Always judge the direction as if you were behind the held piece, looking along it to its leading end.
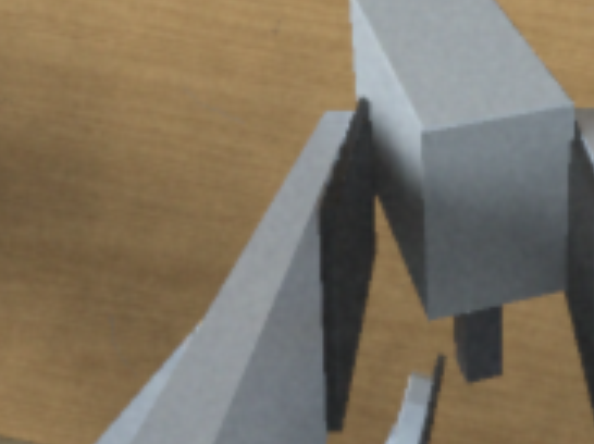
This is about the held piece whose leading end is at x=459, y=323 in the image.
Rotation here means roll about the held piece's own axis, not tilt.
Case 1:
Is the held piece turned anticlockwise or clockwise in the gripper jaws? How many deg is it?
Anticlockwise, 17°

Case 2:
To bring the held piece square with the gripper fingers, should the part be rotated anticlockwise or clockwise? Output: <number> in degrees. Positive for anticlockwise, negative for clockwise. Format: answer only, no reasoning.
-17
